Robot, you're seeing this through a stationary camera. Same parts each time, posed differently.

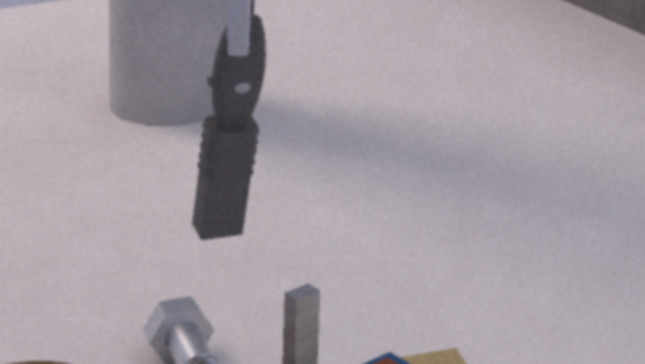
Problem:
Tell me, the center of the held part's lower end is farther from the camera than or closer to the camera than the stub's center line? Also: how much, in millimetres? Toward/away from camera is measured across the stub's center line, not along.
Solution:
8.4 mm closer

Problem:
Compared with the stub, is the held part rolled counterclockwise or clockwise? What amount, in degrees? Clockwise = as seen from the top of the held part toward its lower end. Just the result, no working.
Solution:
17 degrees clockwise
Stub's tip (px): (302, 291)
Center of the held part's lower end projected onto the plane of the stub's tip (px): (215, 306)

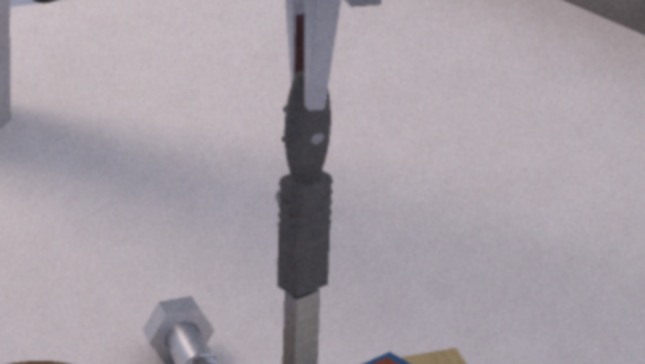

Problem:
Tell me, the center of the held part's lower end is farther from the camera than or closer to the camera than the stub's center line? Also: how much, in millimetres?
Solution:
0.0 mm

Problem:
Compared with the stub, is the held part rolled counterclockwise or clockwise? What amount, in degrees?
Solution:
0 degrees
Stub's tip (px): (302, 291)
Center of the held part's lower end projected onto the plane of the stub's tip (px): (302, 291)

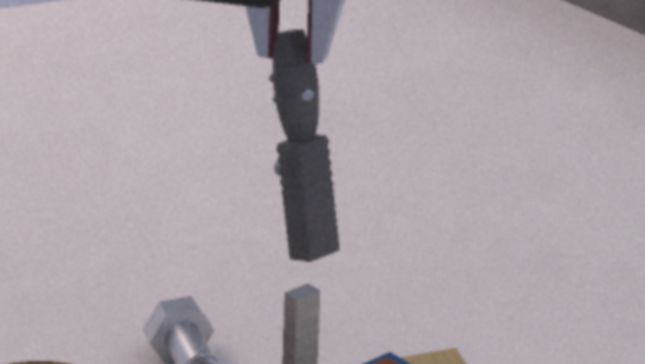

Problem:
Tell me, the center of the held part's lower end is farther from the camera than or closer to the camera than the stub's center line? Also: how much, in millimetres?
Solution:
0.9 mm farther

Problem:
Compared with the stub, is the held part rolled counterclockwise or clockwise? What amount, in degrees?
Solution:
5 degrees counterclockwise
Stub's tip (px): (302, 291)
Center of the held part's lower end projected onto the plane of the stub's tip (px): (313, 289)

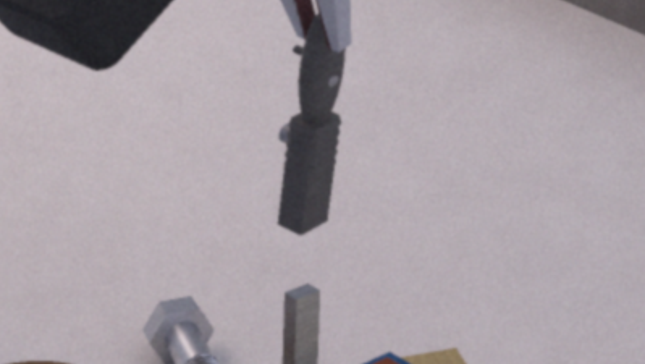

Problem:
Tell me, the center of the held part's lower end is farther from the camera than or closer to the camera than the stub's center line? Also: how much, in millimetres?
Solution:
2.7 mm farther

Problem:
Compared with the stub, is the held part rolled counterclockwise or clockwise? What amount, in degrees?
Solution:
11 degrees counterclockwise
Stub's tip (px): (302, 291)
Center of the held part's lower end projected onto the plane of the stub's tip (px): (300, 287)

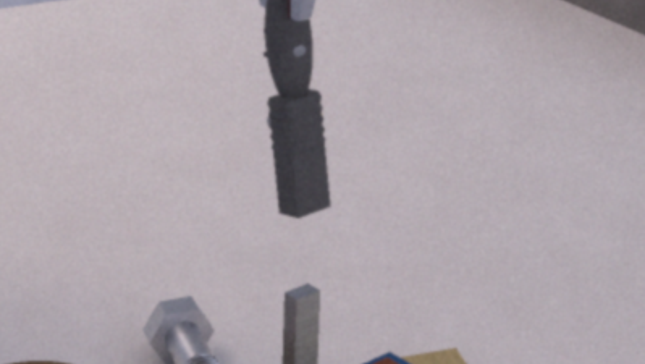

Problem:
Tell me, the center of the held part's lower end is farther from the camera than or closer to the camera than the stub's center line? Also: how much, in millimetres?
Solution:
0.1 mm closer

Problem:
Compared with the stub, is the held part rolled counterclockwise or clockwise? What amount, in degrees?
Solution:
0 degrees
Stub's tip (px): (302, 291)
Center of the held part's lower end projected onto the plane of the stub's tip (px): (302, 291)

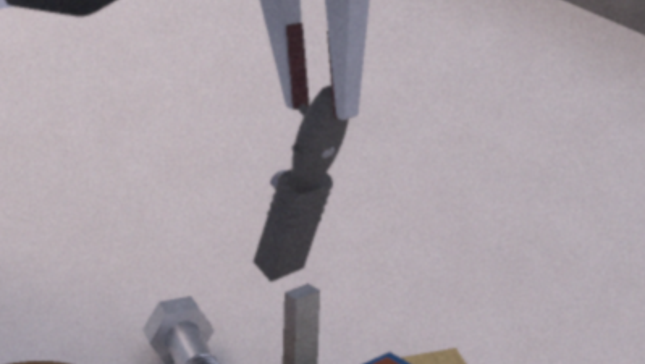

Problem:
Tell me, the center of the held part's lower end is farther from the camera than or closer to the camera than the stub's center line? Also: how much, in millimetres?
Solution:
6.0 mm closer

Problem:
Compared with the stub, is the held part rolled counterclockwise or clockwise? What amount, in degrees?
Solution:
1 degree counterclockwise
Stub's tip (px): (302, 291)
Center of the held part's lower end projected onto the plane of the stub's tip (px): (277, 300)

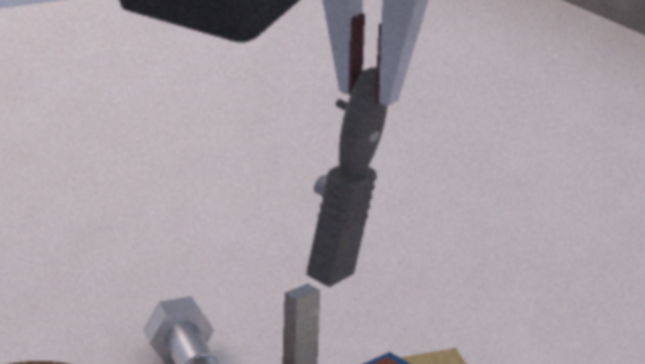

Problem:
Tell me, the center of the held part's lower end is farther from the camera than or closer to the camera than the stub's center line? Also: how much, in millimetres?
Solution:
1.5 mm farther

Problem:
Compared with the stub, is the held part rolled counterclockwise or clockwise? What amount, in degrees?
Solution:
12 degrees counterclockwise
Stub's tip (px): (302, 291)
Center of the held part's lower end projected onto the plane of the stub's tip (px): (329, 288)

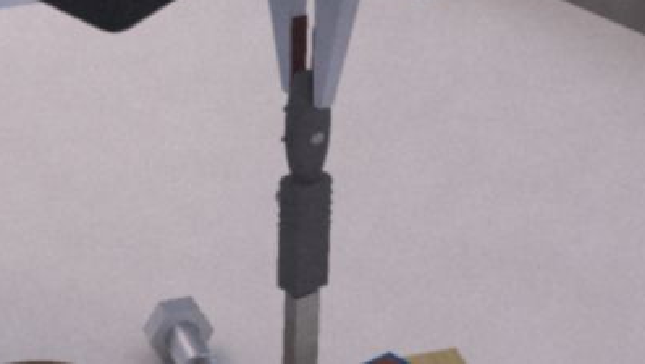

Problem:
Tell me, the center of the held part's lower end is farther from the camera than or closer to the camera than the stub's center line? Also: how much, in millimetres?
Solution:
0.0 mm

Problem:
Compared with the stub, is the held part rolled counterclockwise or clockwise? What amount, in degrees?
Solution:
0 degrees
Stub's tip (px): (302, 291)
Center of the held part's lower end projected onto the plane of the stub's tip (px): (302, 291)
